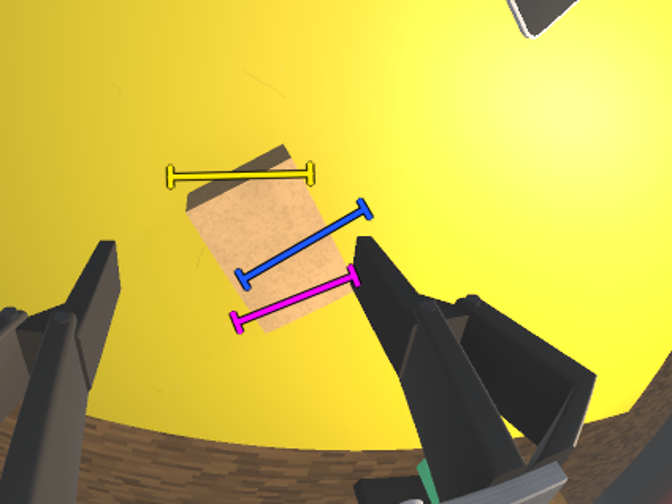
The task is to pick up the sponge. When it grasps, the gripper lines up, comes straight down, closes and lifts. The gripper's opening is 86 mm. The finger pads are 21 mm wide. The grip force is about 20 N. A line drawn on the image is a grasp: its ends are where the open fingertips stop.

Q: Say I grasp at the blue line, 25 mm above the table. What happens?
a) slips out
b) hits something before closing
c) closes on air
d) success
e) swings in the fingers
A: b
